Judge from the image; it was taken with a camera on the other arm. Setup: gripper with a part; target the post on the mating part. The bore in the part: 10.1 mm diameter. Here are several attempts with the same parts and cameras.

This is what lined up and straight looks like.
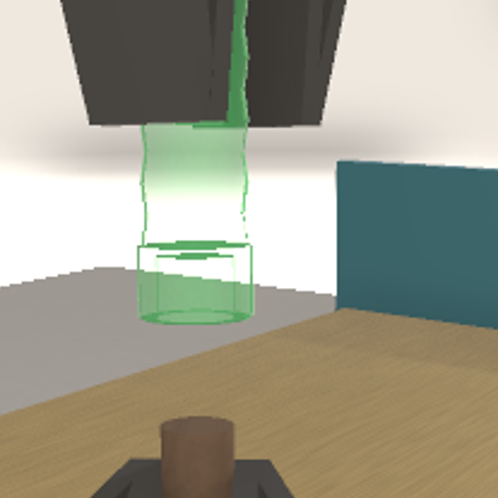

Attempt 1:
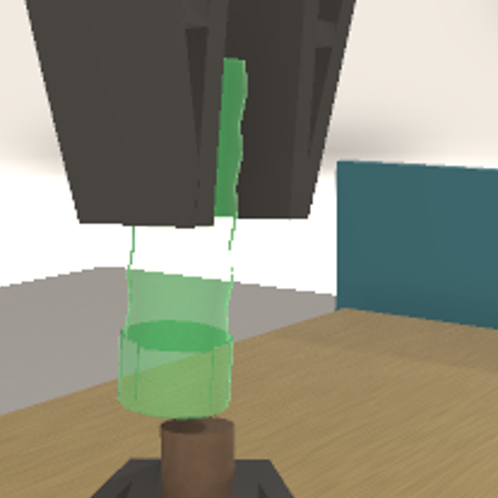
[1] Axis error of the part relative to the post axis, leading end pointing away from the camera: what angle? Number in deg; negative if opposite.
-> 4.5
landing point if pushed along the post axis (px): (173, 421)

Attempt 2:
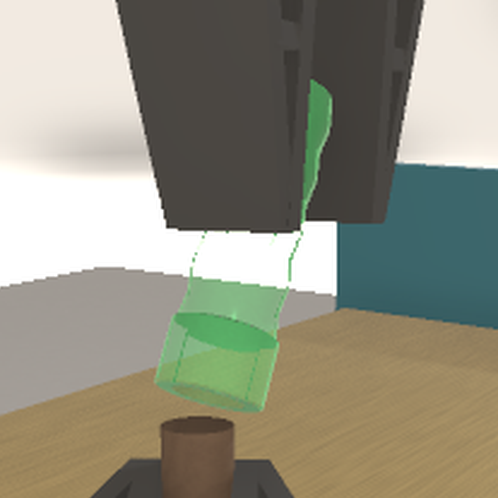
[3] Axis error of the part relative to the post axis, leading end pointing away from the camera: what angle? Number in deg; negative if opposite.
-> -21.2
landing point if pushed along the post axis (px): (208, 421)

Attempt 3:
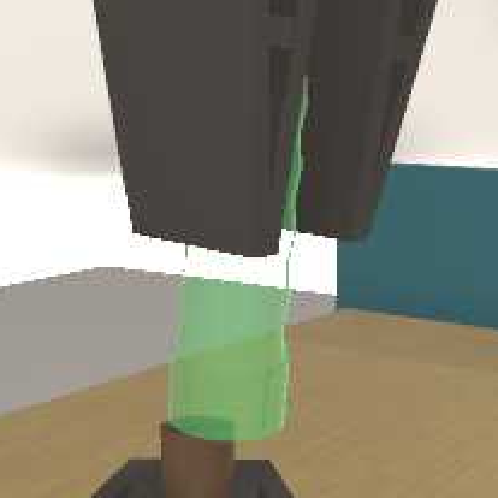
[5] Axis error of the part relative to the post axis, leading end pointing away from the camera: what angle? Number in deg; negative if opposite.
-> 5.8
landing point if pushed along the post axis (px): (225, 430)

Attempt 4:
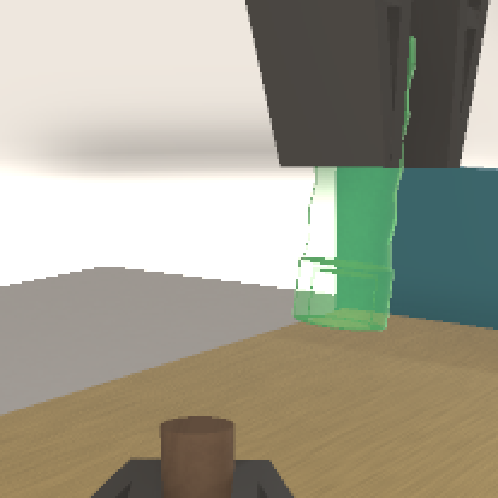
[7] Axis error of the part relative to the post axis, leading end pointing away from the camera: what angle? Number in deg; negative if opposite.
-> -0.6
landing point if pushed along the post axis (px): (338, 381)

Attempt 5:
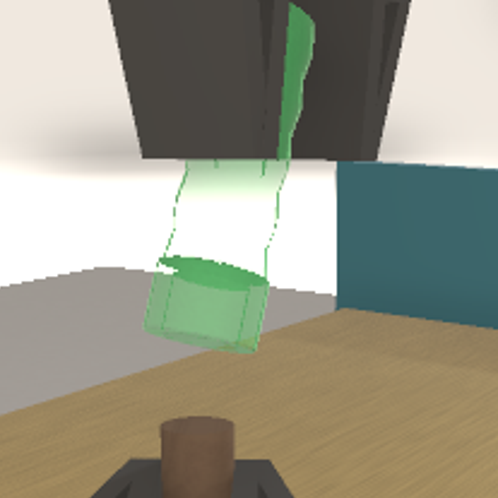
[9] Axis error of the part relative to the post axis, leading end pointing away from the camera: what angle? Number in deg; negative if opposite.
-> -15.1
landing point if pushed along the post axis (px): (200, 427)

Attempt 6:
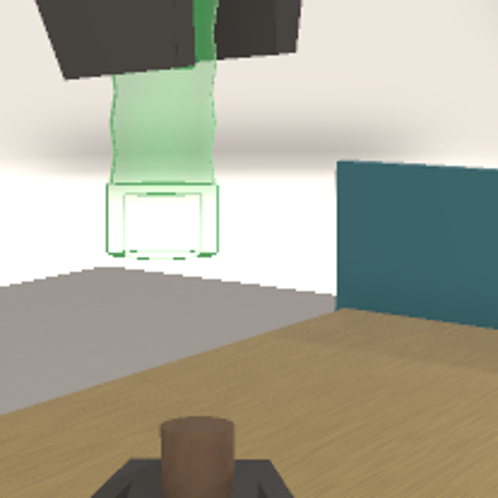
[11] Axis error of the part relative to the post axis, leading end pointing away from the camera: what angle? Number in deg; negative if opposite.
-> 0.6
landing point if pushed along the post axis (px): (165, 419)
